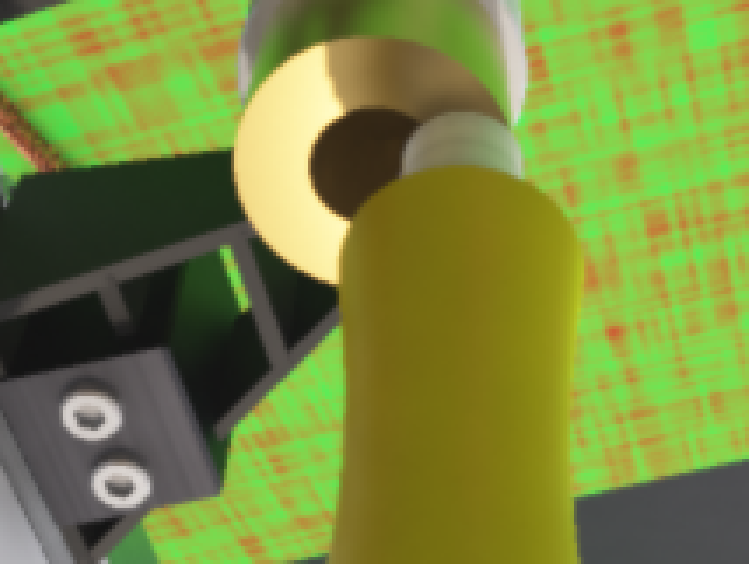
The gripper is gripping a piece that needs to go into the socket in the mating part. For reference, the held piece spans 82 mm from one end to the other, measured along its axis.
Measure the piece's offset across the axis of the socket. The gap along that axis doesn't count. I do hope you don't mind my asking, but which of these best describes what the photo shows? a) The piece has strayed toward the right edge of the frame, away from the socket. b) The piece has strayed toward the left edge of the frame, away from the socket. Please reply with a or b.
a

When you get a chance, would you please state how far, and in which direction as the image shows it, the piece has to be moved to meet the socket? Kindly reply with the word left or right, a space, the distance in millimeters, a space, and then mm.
left 6 mm

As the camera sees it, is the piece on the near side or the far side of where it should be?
the near side

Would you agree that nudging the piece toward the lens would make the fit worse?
Yes
